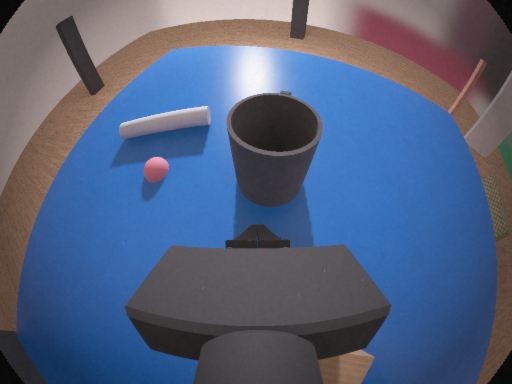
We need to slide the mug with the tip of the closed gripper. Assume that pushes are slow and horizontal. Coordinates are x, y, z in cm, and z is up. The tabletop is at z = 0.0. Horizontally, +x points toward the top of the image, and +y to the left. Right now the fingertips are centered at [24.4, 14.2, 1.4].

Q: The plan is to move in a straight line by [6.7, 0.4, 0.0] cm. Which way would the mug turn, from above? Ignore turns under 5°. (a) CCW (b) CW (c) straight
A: b
